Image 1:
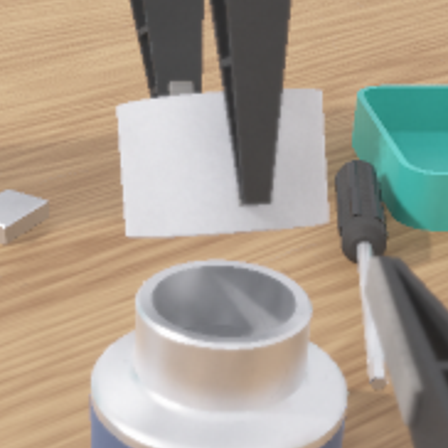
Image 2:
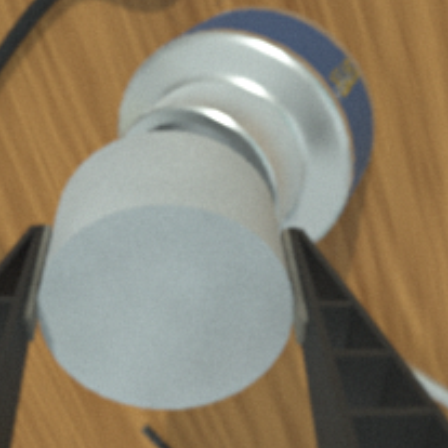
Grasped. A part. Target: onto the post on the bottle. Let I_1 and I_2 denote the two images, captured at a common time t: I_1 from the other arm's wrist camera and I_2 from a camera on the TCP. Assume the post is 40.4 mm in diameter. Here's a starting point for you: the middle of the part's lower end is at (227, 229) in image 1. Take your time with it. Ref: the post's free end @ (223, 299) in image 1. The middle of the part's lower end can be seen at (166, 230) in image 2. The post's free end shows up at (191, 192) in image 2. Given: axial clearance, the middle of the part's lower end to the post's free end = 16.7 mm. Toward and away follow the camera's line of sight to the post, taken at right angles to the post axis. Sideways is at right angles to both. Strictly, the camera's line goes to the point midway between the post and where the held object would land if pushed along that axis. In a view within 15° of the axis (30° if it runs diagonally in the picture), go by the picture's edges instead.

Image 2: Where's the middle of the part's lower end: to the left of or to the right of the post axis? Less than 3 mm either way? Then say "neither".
neither
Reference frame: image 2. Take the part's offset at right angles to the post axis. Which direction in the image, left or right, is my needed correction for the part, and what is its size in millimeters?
Left, 1.8 mm
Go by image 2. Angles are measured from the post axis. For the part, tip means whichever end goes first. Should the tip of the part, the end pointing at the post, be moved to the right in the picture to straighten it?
Yes
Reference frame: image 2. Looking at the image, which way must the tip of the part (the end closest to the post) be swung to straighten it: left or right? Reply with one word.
right
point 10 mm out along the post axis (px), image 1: (226, 260)
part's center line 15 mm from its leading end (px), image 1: (222, 162)
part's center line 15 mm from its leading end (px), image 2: (166, 272)
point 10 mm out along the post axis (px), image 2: (172, 212)
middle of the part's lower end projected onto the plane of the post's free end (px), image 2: (199, 196)
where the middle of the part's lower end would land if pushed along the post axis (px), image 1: (223, 295)
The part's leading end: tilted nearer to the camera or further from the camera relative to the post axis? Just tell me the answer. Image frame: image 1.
nearer
